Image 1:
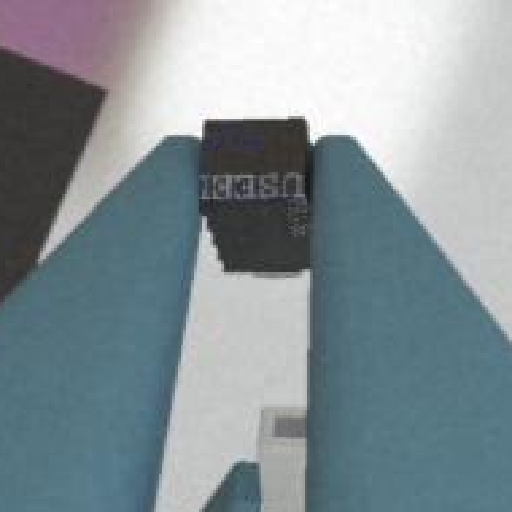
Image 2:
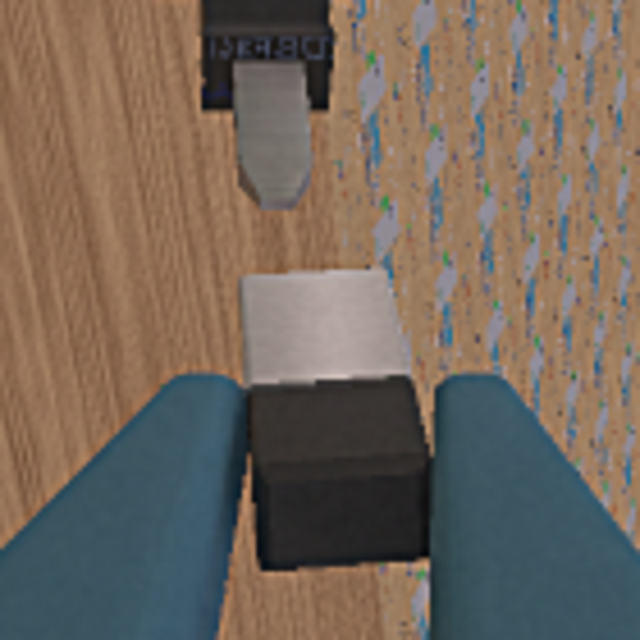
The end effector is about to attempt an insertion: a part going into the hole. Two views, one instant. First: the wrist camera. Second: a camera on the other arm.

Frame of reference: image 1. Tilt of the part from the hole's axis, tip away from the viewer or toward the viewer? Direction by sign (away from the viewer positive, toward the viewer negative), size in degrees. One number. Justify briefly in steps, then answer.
If it were straight, the part would be seen about 45° from end-on
It's seen about 19° from end-on
Its back end leans 45 - 19 = 26° toward the viewer, so its tip points away from the viewer
So: 26
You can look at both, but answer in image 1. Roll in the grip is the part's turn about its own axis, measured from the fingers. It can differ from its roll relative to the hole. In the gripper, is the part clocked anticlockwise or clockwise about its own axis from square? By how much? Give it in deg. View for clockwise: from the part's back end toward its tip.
Anticlockwise, 1°
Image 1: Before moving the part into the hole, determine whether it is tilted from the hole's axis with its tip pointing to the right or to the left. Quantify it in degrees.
Right, 3°
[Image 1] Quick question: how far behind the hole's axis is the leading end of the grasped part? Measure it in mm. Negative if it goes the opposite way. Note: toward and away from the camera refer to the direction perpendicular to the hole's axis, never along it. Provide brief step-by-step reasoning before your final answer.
Image 1: tip at [280, 273], hole at [296, 427]
Image 2: tip at [277, 205], hole at [314, 317]
Let g be the gap along the axis, d the offset away from image 1's camera, and s the offset to the right in image 1
s ≈ -0.7 mm
In image 1 it looks 17.6 mm out along the axis: 0.61 g + 0.79 d = 17.6
In image 2 it looks 8.9 mm out along the axis: 0.46 g - 0.86 d - 0.21 s = 8.9
Solving: g = 24.8 mm, d = 3.1 mm
So: 3.1
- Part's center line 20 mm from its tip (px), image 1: [265, 211]
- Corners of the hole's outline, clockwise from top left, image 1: [274, 416], [320, 417], [318, 438], [272, 436]
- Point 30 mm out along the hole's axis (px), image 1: [286, 259]
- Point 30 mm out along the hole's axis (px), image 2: [287, 141]
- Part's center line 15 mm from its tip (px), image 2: [266, 60]
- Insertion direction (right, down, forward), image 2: [0.13, 0.46, -0.88]
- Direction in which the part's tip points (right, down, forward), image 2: [0.11, 0.80, -0.58]
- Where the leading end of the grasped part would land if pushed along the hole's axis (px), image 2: [297, 360]
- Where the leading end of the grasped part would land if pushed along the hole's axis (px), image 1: [289, 407]
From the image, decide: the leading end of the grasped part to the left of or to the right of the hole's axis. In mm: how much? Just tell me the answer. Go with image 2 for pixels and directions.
Left, 1.4 mm
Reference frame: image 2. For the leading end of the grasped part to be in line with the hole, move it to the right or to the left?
Right
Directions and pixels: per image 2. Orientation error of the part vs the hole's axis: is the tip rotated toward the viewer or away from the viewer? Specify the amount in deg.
Away, 26°
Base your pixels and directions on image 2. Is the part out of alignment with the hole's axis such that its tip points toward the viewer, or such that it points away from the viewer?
Away
